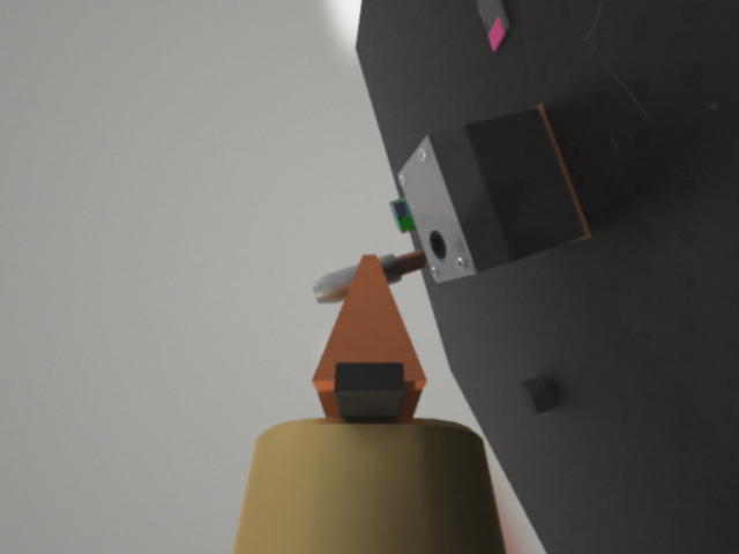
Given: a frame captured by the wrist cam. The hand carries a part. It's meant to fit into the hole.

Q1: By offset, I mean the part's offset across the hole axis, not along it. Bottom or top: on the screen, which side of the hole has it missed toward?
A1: bottom

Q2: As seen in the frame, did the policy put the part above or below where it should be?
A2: Below

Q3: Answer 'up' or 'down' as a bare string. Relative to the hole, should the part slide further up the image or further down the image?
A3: up

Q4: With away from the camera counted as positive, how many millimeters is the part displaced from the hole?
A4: -2.4 mm

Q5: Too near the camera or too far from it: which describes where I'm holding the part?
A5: Too near the camera.

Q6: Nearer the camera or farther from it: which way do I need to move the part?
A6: Farther from it.
